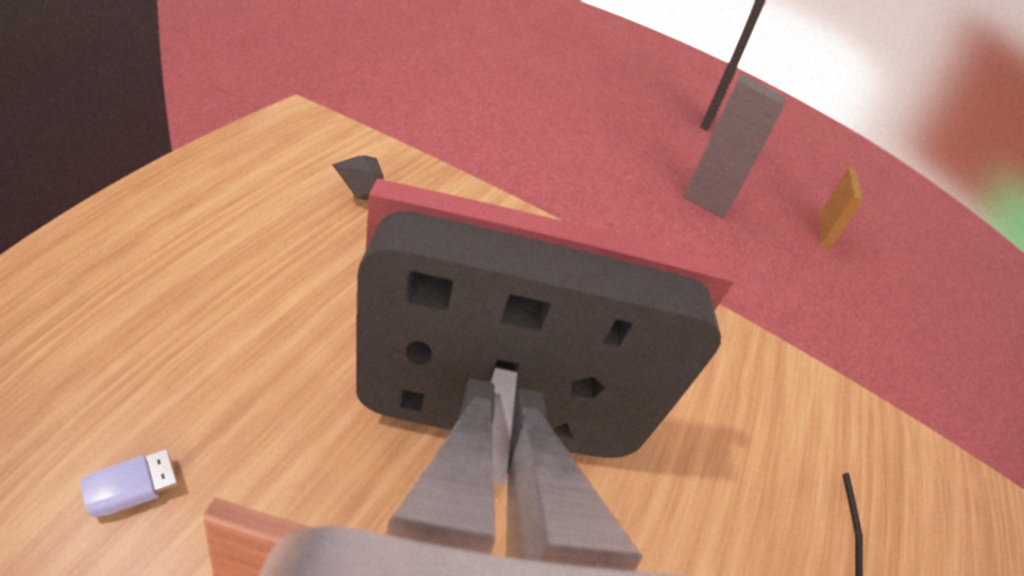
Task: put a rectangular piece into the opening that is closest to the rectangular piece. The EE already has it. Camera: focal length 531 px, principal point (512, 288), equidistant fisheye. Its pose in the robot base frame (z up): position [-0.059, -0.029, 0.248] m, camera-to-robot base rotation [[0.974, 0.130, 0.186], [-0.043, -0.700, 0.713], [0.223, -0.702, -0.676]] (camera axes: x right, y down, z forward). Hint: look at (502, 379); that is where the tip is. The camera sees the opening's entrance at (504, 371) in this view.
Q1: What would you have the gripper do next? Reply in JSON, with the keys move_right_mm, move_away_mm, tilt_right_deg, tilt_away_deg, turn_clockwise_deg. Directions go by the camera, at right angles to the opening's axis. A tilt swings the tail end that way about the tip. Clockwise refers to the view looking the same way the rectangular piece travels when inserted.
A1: {"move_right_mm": 0.1, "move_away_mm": 0.0, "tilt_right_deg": 0, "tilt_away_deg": 0, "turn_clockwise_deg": 0}

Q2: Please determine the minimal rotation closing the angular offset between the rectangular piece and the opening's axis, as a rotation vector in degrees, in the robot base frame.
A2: [0, 0, 0]

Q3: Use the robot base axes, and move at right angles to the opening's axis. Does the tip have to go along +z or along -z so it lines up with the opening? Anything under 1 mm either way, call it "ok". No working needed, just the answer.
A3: ok

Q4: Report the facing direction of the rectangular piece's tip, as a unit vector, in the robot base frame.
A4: [0.13, 0.99, 0.00]

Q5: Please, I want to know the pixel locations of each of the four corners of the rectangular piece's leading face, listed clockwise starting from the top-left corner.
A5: (495, 368), (517, 372), (509, 390), (489, 386)

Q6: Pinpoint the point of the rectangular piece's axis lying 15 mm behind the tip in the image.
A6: (498, 419)

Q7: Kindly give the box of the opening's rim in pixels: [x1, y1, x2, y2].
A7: [490, 359, 518, 383]

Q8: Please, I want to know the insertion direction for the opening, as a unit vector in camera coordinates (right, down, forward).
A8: [0.08, -0.68, 0.73]

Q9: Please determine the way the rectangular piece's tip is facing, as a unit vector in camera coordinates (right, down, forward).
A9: [0.08, -0.68, 0.73]

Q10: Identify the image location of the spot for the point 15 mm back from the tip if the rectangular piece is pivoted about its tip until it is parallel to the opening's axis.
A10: (498, 419)

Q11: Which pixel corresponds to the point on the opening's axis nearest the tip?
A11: (503, 379)

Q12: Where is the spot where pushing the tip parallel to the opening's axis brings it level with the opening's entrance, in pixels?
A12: (503, 371)

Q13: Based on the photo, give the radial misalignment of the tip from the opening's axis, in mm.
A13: 0
